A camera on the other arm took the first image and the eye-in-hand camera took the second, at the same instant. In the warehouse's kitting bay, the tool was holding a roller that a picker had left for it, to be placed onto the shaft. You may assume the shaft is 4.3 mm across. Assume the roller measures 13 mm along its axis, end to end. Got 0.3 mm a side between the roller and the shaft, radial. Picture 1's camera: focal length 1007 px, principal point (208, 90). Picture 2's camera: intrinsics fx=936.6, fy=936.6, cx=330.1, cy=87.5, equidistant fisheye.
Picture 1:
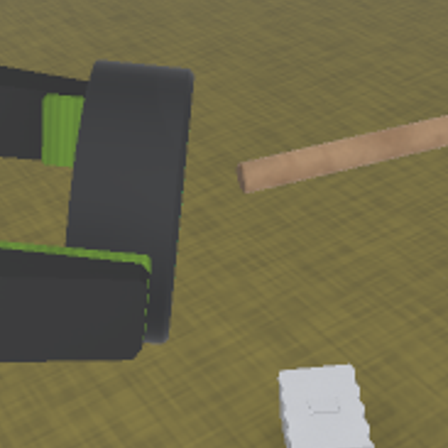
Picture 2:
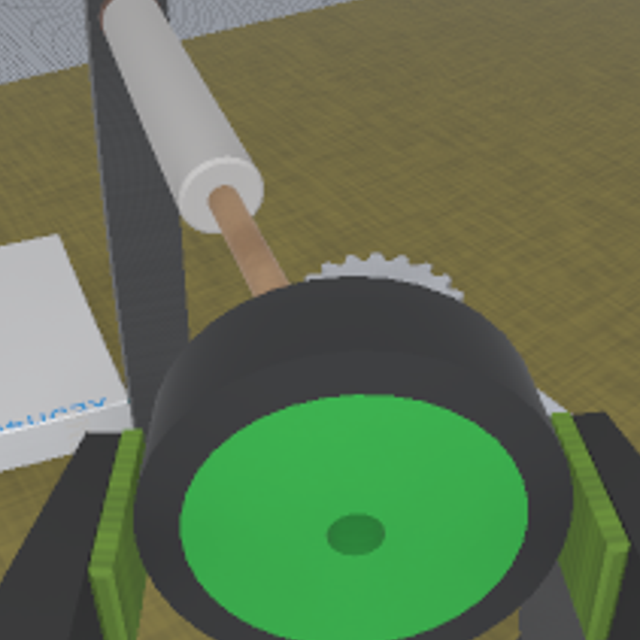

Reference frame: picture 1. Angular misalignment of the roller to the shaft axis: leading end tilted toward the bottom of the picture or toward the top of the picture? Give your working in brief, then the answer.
Leading end at (181, 204)
10 mm back along its center line: (109, 197)
If it were straight, that would be at (111, 221)
The difference has a component of 23.5 px toward the top of the picture
At about 7.34 px/mm, that's 23.5 / 7.34 = 3.2 mm
Its tail end leans asin(3.2 / 10) = 19° that way, so its leading end points toward the bottom of the picture
Answer: Down

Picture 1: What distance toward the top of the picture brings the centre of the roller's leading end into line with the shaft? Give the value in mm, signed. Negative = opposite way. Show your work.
Leading end at (181, 204), shaft at (240, 178)
Gap along the axis ≈ 8.7 mm
Pushed straight on, it lands at (241, 190)
Its miss has a component of 11.7 px toward the bottom of the picture
Scale that way ≈ 7.2 px/mm
Offset = 11.7 / 7.2 = 1.6 mm
Answer: 1.6

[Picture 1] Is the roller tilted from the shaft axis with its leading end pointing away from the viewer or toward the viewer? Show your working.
If it were straight, the roller would be seen about 80° from end-on
It's seen about 90° from end-on
Its tail end leans 90 - 80 = 10° away from the viewer, so its leading end points toward the viewer
Answer: Toward

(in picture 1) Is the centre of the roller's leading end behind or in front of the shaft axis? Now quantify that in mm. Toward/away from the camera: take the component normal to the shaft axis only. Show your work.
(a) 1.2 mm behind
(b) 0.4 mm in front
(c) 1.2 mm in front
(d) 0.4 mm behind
Picture 1: leading end at (181, 204), shaft at (240, 178)
Picture 2: leading end at (346, 443), shaft at (316, 372)
Let g be the gap along the axis, d the offset away from picture 1's camera, and s the offset downward in picture 1
s ≈ 1.6 mm
In picture 1 it looks 8.8 mm out along the axis: 0.97 g + 0.23 d = 8.8
In picture 2 it looks -0.8 mm across the axis (right is positive): -0.98 d + 0.21 s = -0.8
Solving: g = 8.8 mm, d = 1.2 mm
Answer: a
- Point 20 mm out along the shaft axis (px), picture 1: (100, 211)
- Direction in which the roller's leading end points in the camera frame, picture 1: [1.00, 0.10, 0.02]
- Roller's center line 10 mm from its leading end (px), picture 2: (353, 510)
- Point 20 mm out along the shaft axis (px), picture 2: (396, 514)
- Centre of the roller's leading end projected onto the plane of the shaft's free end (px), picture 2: (315, 386)
